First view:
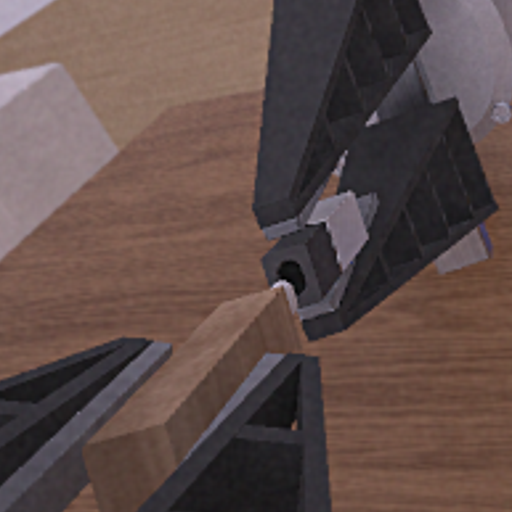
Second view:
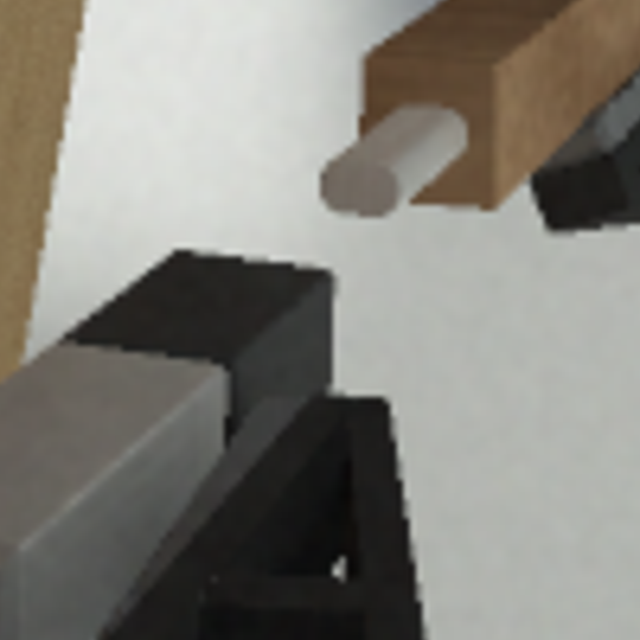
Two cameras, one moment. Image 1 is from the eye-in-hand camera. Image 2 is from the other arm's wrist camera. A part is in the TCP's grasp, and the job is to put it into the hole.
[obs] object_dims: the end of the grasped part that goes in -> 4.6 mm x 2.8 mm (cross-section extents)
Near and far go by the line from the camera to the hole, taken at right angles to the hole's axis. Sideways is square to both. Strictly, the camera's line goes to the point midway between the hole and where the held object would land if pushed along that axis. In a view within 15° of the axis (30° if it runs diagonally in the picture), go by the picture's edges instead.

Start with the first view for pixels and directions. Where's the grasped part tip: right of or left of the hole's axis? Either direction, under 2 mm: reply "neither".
Right

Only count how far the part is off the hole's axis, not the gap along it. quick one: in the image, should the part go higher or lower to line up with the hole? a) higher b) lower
b

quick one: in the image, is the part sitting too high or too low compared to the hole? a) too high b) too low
a

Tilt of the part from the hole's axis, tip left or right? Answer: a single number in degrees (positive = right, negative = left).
0

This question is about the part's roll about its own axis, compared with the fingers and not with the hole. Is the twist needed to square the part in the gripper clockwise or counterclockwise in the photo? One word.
clockwise

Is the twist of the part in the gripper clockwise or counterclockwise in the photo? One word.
counterclockwise
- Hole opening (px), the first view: (291, 279)
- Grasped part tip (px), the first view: (285, 298)
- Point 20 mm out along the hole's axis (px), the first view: (231, 348)
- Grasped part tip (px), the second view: (359, 189)
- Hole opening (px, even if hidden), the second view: (250, 328)
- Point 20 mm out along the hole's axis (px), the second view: (437, 165)
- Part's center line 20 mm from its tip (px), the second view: (517, 57)
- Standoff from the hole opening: 9.6 mm
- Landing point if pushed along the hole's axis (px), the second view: (262, 269)
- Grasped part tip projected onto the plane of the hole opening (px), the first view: (309, 268)
